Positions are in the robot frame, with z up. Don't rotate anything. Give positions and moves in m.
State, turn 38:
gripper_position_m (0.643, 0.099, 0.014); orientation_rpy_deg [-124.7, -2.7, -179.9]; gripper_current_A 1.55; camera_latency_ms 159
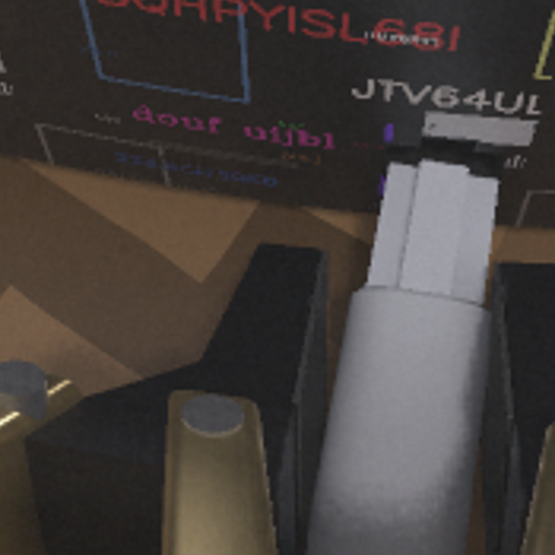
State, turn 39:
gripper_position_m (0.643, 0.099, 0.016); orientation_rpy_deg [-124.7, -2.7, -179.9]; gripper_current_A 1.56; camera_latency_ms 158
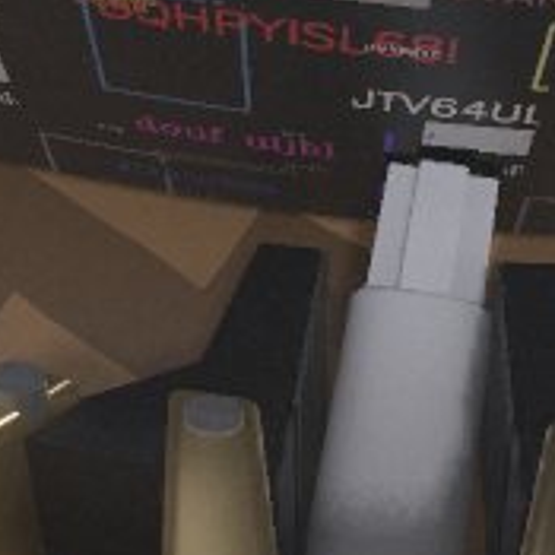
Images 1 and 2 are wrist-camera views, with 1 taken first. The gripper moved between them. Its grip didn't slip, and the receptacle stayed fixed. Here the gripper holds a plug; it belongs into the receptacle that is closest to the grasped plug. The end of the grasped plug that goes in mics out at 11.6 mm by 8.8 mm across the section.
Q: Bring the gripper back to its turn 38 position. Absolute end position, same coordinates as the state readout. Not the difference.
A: (0.643, 0.099, 0.014)
